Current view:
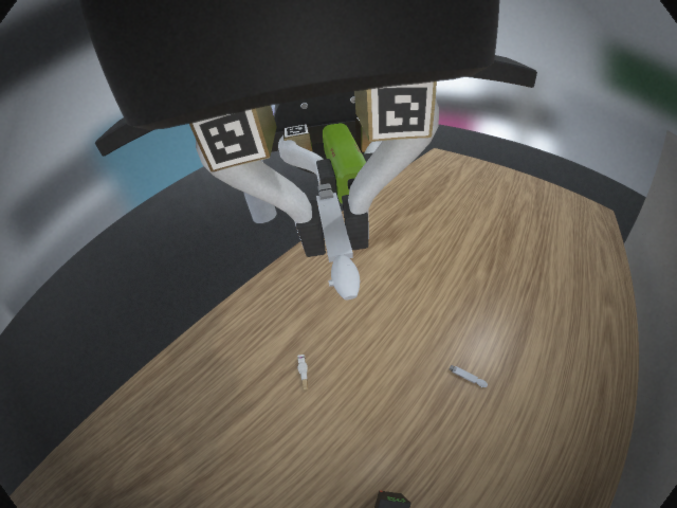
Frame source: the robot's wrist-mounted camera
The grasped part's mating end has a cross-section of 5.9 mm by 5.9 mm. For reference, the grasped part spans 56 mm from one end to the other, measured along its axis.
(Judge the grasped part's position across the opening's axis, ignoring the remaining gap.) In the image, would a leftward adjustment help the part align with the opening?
No
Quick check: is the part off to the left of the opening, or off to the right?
It's off to the left.
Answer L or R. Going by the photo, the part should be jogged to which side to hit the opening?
R
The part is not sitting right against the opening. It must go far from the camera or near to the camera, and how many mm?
Far from the camera, by 7 mm.
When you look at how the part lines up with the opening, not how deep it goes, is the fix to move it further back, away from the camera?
Yes
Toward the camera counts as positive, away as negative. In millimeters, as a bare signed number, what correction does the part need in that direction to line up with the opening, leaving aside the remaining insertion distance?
-7
